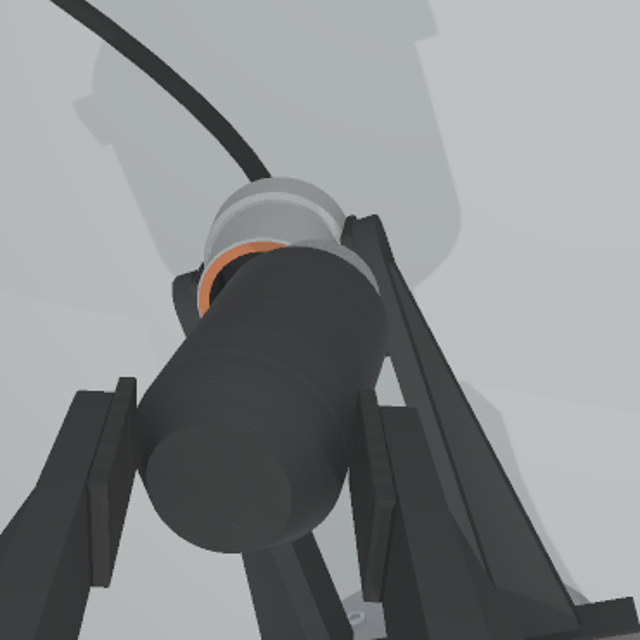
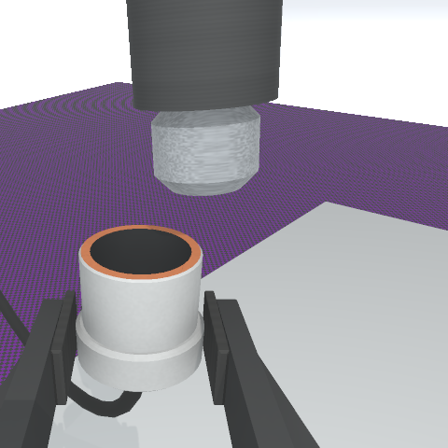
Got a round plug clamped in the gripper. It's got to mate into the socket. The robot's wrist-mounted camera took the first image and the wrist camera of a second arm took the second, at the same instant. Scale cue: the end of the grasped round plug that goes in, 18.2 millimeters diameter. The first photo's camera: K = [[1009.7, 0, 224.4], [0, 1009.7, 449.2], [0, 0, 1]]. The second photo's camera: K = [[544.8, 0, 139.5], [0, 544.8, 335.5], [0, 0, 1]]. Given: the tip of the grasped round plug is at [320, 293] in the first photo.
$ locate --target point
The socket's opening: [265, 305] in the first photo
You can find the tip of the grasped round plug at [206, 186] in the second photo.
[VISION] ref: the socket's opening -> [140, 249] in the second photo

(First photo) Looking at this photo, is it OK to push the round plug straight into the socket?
Not yet. Swing the round plug's tail end 7° right and 4° to the far side, pivoting on its tip. Shift the round plug 8 mm left and 9 mm to the far side. Then slide it straight in.
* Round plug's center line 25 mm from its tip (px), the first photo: [283, 364]
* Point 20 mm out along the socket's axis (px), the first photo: [249, 367]
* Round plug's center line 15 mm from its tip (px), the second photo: [204, 94]
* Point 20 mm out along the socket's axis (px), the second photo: [141, 138]
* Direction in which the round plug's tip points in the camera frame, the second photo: [0.07, 0.87, 0.48]
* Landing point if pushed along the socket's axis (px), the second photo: [201, 240]
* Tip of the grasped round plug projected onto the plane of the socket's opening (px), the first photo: [325, 262]
